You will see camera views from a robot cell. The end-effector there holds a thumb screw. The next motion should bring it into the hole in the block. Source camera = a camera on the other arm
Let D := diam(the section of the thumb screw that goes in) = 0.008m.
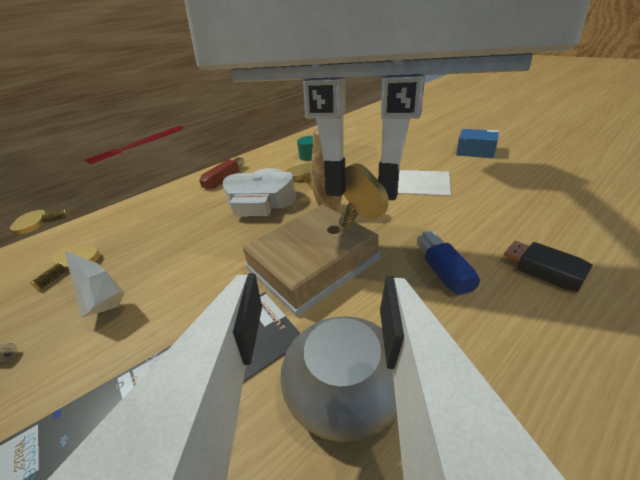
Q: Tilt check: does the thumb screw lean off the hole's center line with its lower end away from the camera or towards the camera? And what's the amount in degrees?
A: 20° away

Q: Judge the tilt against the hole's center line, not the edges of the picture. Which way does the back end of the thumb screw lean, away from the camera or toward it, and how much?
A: Toward the camera, 20 degrees.

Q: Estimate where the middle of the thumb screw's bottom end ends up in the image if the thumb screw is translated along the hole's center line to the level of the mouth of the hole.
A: (345, 230)

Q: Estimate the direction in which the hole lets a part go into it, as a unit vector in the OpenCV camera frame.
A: [0.10, 0.79, 0.61]

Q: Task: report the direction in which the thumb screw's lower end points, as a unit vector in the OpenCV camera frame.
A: [-0.27, 0.52, 0.81]

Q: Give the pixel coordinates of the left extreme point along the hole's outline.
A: (327, 229)

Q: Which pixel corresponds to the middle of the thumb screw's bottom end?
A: (344, 223)

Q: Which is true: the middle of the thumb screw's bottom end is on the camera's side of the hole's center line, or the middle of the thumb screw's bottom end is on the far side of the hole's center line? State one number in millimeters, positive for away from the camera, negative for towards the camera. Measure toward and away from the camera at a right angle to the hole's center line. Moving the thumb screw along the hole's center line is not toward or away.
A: -1.7

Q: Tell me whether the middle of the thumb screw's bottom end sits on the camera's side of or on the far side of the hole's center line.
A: Camera's side

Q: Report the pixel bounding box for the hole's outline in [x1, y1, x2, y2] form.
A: [327, 225, 341, 233]

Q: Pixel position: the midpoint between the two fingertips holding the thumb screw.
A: (361, 195)

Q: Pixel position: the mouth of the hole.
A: (334, 229)

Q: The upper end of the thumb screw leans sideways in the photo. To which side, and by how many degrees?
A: Right, 21°

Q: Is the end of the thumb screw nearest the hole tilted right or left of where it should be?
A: left

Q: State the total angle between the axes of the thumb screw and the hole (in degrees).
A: 29
